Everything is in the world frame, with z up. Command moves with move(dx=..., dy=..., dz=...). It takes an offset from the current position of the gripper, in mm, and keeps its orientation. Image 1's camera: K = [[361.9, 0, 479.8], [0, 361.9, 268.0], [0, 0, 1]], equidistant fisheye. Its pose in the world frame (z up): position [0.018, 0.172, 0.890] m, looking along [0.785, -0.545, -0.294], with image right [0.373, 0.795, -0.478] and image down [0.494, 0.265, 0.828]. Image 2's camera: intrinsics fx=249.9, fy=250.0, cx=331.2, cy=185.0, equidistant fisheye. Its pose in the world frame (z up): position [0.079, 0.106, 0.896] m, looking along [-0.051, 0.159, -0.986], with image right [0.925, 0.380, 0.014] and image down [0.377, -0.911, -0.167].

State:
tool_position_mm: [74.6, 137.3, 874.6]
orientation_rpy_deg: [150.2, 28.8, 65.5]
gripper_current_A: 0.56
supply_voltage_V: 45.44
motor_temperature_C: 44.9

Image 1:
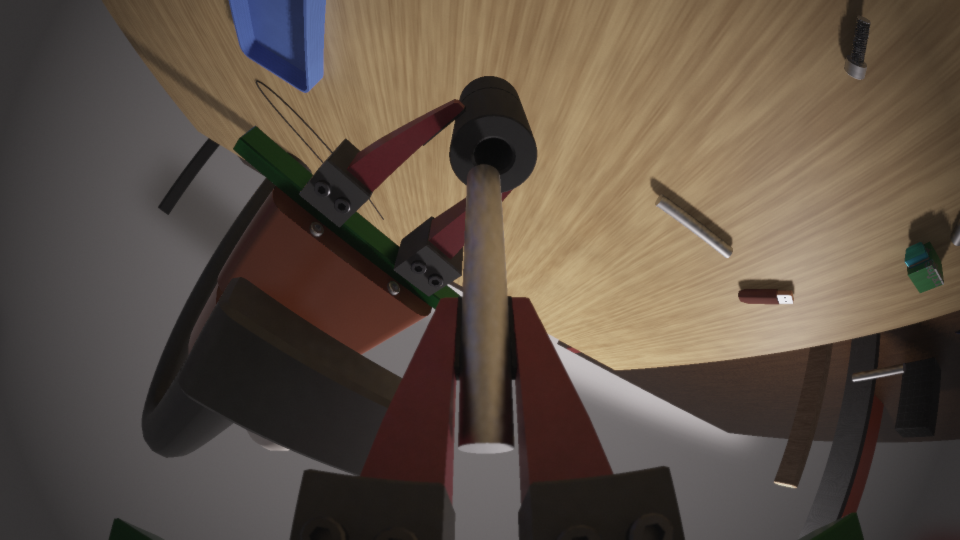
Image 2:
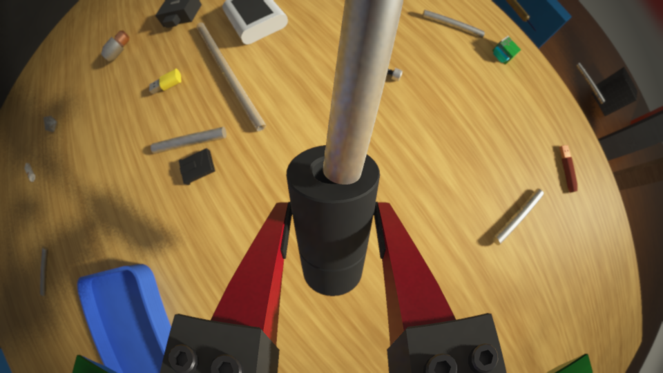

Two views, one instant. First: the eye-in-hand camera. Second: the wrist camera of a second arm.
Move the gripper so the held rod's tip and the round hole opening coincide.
move(dx=-2.4, dy=0.9, dz=-5.5)
